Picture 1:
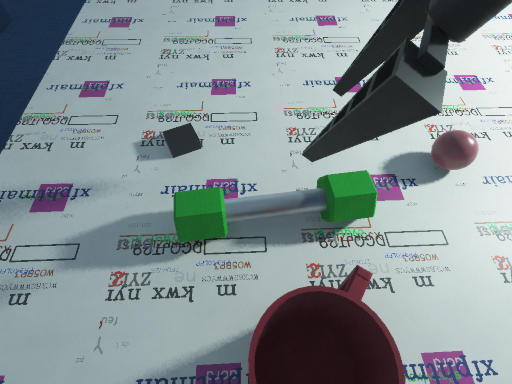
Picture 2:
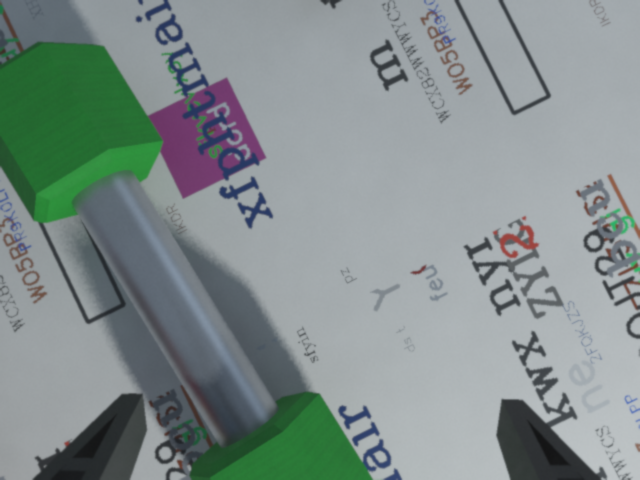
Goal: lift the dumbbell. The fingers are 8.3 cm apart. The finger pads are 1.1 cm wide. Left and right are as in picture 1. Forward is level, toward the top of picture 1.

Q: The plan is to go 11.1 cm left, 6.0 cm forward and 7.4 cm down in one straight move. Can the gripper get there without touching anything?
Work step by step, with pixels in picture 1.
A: Path of the gripper's tip: [323, 121] to [211, 131]
Height above the table: 9.9 cm to 2.5 cm
Nothing is in the way.
Answer: Yes.
